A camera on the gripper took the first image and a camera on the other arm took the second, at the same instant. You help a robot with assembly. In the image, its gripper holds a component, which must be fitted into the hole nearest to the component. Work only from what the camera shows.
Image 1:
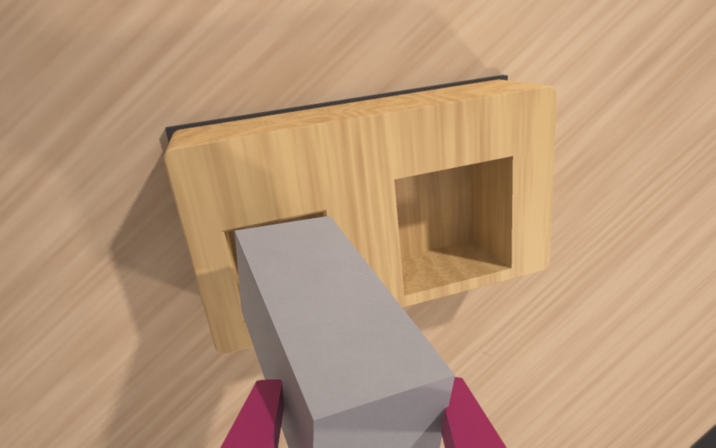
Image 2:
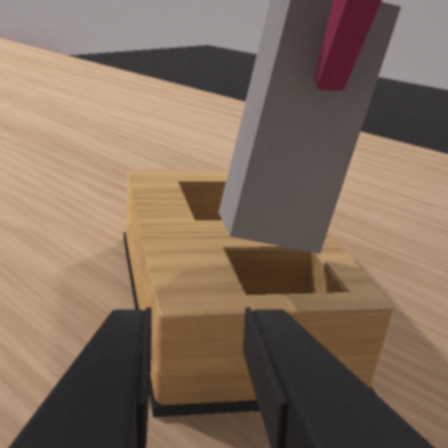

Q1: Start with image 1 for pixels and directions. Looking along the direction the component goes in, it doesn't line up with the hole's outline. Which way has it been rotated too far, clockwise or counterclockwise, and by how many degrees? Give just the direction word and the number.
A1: clockwise 6.6

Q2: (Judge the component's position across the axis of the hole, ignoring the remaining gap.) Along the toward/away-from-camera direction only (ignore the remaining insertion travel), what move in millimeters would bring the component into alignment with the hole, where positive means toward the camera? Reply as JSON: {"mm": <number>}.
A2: {"mm": -8.3}

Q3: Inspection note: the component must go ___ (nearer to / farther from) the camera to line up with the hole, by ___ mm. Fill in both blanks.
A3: Farther from, 8.3 mm

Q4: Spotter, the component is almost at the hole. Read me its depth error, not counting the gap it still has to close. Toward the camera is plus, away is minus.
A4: +8.3 mm

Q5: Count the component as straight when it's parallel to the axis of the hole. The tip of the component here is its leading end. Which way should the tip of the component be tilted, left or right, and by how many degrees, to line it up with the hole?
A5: Right, 5.1 degrees

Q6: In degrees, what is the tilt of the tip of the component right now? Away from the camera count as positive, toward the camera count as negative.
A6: -10.8°

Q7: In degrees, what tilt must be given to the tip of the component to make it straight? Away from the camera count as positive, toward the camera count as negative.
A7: +10.8°
